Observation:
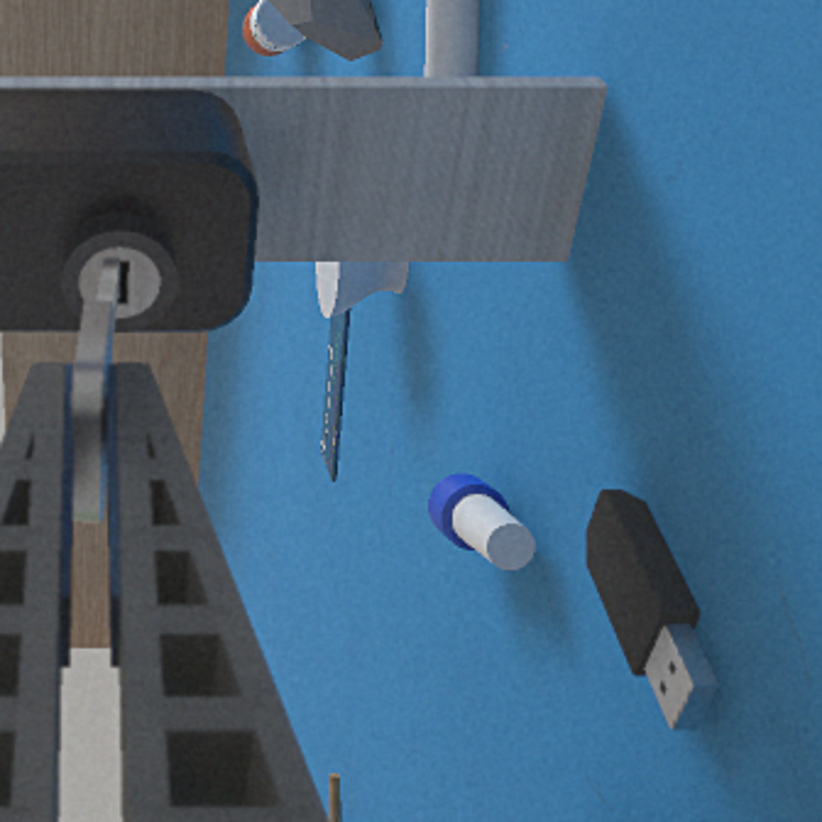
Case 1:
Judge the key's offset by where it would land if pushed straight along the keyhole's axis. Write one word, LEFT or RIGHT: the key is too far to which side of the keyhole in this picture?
LEFT
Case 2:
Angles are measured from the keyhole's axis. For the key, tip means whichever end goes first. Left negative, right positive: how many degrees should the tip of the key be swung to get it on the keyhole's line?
-4.4°
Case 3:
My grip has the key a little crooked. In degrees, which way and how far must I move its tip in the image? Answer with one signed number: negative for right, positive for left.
4.4°
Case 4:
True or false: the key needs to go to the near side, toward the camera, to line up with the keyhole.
False
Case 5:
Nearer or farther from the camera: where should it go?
farther
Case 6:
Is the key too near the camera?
Yes
